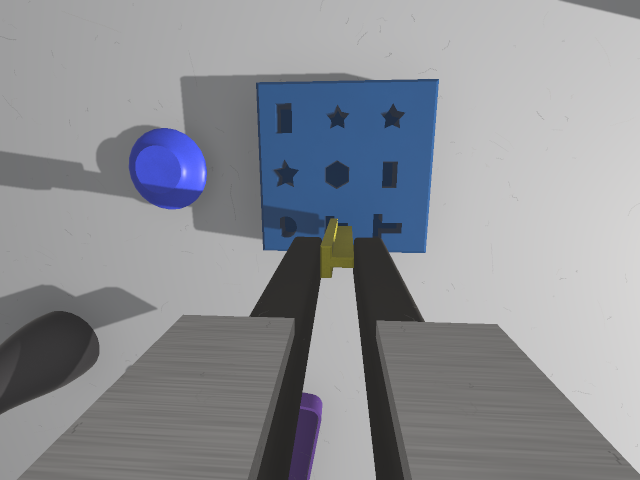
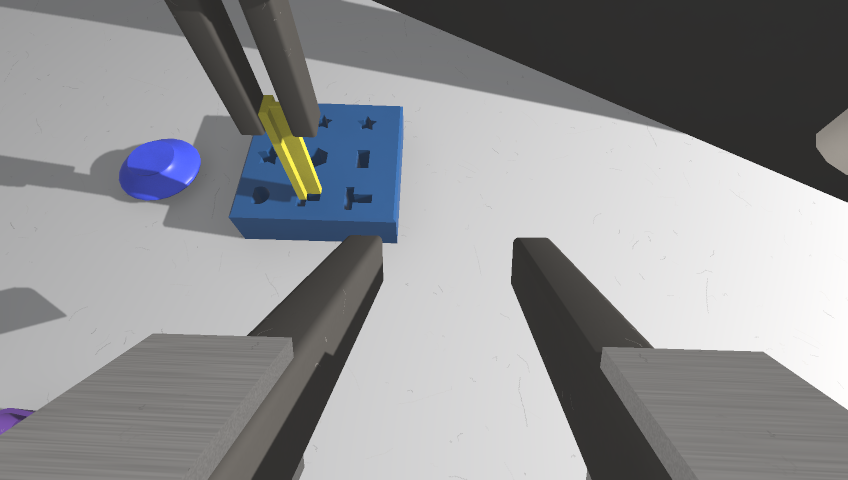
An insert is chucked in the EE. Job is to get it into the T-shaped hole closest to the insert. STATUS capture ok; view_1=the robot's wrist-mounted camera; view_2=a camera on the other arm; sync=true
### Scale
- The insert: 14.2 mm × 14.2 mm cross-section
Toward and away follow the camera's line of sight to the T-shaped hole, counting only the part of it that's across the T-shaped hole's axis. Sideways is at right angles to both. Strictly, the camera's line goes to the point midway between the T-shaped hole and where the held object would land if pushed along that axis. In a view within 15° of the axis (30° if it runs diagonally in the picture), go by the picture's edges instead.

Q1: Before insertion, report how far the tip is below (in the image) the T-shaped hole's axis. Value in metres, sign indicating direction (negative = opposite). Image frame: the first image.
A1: -0.0002
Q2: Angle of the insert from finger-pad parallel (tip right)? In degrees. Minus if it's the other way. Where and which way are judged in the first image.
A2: 1
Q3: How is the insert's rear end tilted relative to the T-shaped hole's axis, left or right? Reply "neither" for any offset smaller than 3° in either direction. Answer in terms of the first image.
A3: neither
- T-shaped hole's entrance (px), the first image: (336, 227)
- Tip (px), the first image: (341, 229)
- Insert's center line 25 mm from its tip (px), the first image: (340, 236)
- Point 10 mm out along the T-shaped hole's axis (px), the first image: (336, 230)
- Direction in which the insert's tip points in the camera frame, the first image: [0.09, -0.22, 0.97]
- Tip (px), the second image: (311, 191)
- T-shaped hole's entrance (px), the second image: (308, 196)
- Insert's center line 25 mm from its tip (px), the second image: (301, 168)
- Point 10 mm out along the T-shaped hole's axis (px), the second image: (305, 188)
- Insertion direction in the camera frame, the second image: [-0.03, 0.47, 0.88]
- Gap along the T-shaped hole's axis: 0.0062 m
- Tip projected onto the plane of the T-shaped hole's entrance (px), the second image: (313, 196)
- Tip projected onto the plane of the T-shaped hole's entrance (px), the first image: (341, 227)
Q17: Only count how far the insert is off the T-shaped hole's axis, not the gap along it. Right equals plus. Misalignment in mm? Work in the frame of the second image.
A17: 3.1 mm
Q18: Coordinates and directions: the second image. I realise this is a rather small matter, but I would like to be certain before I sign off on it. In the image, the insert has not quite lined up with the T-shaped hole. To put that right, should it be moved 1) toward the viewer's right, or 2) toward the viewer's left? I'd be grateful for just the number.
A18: 2
